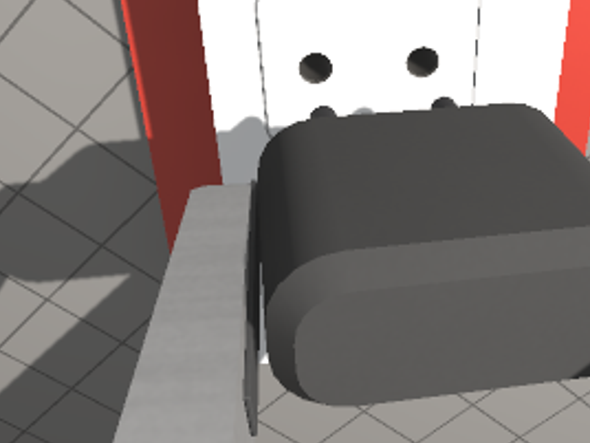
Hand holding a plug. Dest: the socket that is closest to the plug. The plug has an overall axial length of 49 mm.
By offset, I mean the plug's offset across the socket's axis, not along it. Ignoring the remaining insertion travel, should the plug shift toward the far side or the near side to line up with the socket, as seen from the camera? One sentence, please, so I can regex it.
It should shift toward the near side.
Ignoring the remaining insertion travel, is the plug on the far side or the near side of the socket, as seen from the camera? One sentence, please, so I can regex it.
It is on the far side.
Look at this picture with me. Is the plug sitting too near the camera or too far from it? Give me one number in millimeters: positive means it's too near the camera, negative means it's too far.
-0.9 mm
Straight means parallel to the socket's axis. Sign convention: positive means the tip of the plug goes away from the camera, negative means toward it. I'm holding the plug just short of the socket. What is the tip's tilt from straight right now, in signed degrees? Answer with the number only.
1.5
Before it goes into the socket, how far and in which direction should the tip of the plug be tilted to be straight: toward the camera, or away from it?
1.5° toward the camera
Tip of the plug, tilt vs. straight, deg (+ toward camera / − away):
-1.5°
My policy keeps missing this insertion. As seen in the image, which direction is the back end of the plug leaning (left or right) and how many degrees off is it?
Right, 4.2 degrees
